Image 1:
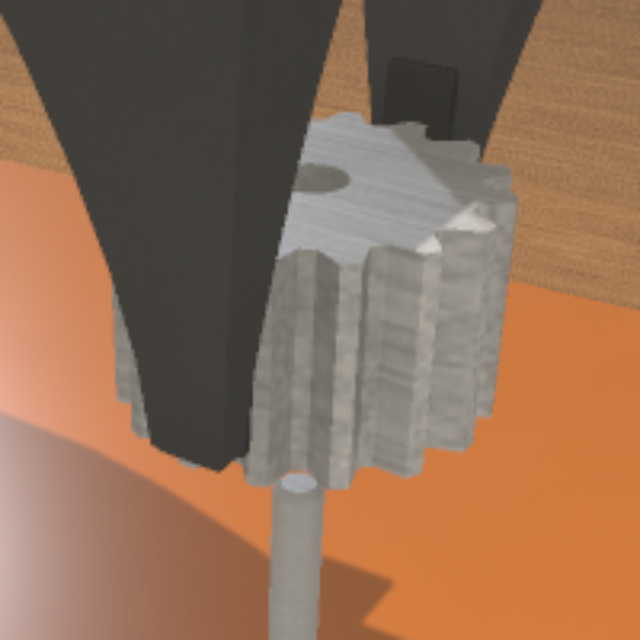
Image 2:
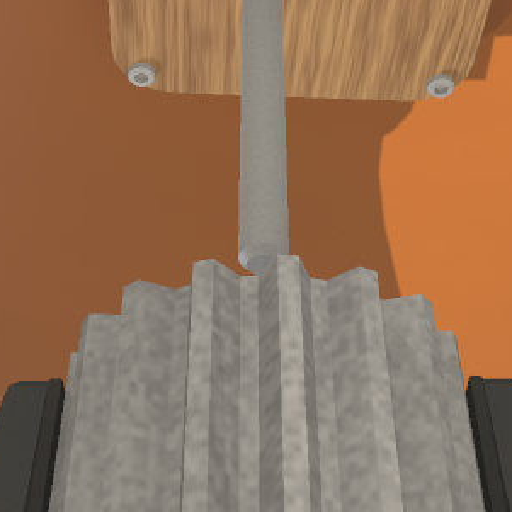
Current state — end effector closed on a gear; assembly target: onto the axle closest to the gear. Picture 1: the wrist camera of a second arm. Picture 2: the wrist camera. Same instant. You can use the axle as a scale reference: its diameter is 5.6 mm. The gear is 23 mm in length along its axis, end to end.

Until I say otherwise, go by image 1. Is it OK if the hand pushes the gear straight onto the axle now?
Yes. It's lined up and straight, so slide it straight on.

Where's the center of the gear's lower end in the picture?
(303, 386)

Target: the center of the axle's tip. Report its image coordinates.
(298, 482)

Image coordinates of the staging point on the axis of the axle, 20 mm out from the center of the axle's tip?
(305, 315)

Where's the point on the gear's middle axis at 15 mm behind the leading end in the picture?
(308, 253)

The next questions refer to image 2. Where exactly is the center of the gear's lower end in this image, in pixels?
(264, 366)

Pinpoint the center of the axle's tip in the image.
(263, 265)

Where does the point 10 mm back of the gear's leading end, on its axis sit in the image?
(265, 466)

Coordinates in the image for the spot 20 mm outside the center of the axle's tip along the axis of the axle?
(264, 446)

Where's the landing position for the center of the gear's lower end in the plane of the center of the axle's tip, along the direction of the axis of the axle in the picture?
(263, 264)

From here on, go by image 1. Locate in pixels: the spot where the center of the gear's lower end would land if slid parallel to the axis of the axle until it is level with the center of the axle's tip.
(299, 482)
